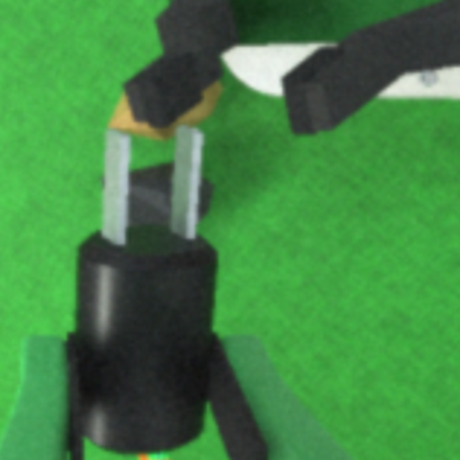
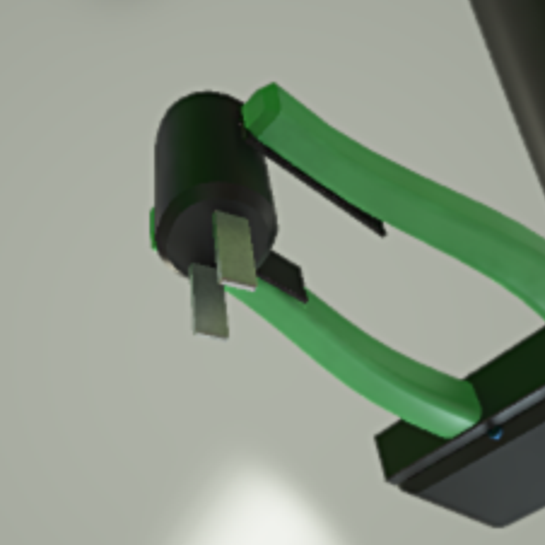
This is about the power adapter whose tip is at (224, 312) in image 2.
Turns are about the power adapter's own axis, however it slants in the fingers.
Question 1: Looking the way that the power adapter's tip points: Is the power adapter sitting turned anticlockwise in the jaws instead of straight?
no
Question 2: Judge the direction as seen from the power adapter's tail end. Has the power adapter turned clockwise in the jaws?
yes
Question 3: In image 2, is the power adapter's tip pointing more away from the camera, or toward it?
toward
